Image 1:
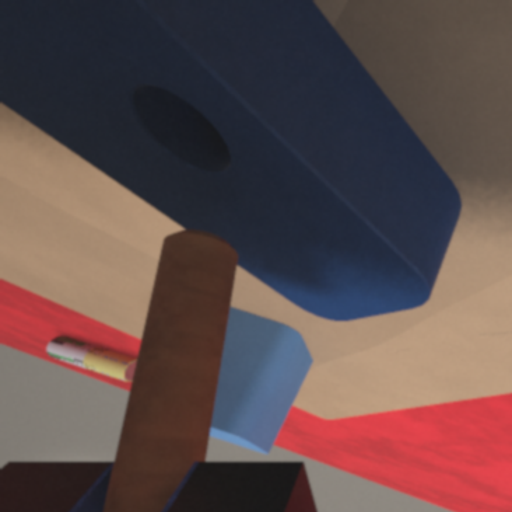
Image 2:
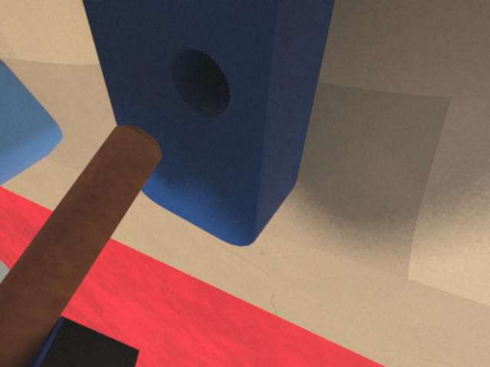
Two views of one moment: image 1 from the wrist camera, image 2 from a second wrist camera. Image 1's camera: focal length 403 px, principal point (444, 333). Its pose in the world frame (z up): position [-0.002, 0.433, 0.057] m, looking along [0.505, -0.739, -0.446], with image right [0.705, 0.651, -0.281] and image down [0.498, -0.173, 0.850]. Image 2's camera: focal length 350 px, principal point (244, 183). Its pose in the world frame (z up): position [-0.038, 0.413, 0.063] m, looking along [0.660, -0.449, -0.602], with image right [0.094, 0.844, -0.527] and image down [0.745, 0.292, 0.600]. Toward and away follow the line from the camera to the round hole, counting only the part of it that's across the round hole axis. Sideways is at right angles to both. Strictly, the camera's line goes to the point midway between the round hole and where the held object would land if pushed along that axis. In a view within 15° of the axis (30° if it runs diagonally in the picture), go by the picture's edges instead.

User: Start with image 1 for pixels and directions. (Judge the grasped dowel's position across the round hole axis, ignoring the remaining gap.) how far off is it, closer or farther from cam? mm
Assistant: farther, 8.8 mm
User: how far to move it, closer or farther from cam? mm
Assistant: closer, 8.8 mm
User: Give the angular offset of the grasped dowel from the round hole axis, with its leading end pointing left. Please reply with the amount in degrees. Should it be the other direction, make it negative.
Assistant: 19.1
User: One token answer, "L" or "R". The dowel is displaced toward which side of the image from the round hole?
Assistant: R
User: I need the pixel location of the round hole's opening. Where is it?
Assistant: (182, 134)
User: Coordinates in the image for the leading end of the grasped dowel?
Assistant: (203, 241)
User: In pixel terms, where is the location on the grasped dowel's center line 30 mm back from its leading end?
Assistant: (164, 446)
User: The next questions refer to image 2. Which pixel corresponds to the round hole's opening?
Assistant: (199, 85)
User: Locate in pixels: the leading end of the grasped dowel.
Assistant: (142, 137)
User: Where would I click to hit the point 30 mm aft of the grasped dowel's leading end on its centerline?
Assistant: (38, 289)
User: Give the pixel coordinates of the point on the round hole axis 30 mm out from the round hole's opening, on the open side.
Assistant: (44, 195)
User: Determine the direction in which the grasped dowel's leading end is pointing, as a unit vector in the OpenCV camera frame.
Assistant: [0.43, -0.83, 0.37]
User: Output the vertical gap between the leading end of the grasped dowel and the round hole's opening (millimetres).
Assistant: 7.3 mm
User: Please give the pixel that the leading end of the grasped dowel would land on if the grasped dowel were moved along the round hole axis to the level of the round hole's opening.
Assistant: (168, 118)
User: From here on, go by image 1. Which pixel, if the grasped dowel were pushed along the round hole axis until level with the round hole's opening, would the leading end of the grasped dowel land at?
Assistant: (228, 207)
